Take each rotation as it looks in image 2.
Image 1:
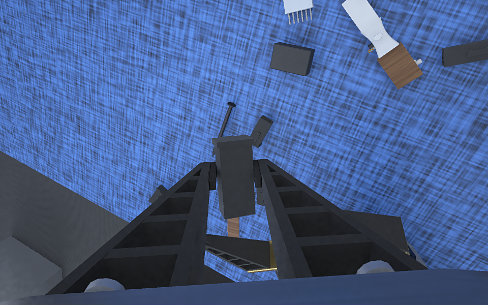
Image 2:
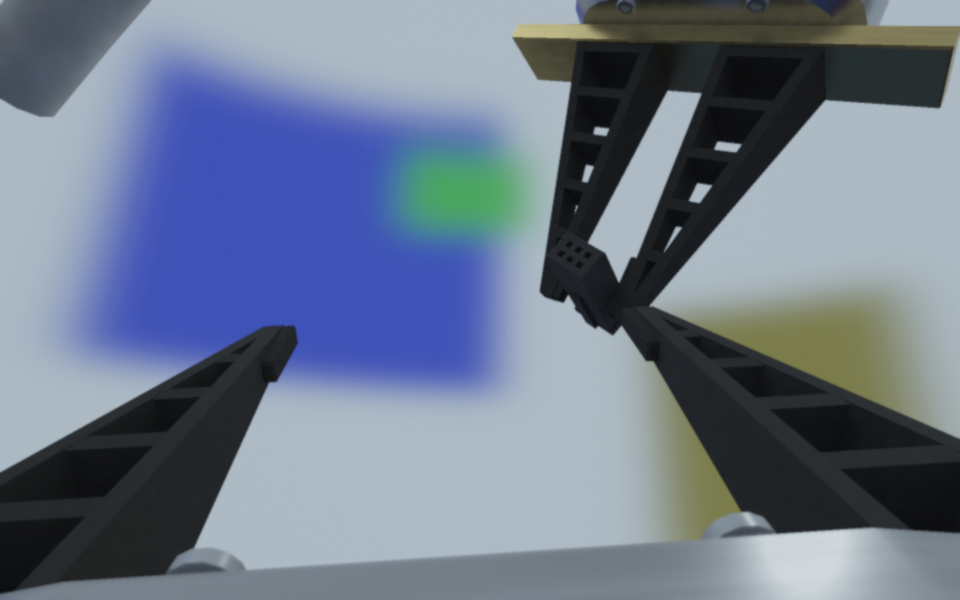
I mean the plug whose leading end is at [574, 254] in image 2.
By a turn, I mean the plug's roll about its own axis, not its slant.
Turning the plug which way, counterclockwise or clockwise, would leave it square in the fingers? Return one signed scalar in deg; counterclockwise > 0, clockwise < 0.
14

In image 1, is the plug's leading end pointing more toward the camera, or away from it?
away
